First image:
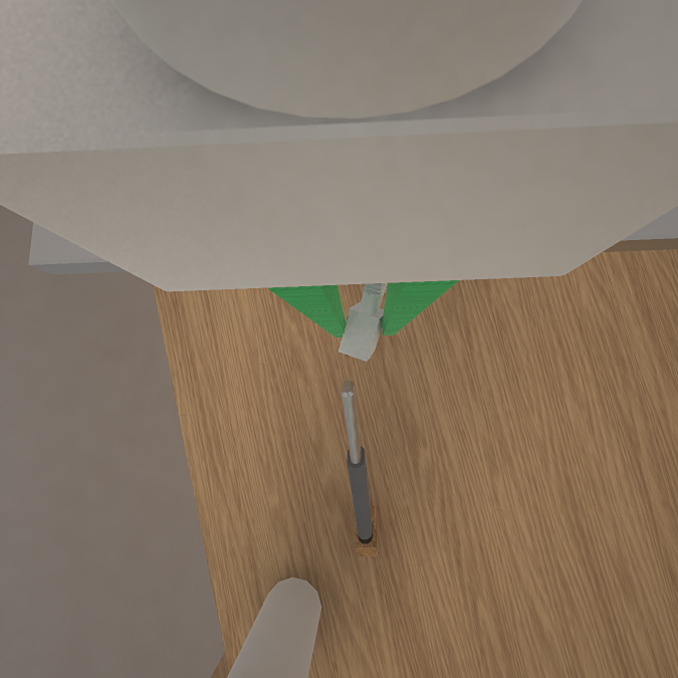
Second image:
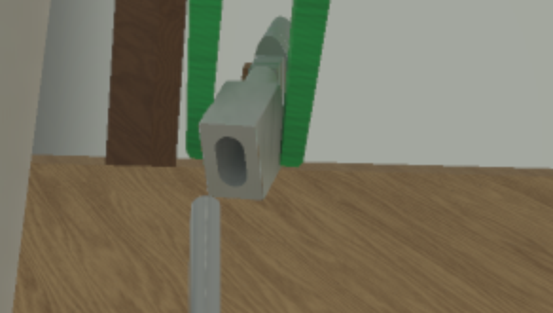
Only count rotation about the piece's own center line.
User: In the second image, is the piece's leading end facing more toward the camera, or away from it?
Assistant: Toward
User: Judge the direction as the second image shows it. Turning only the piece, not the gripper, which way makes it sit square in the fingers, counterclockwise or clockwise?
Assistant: Clockwise
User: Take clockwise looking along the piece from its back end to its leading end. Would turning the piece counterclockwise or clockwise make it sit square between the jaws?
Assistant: Counterclockwise
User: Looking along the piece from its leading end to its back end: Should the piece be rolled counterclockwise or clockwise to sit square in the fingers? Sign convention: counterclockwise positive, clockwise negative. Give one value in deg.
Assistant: -13
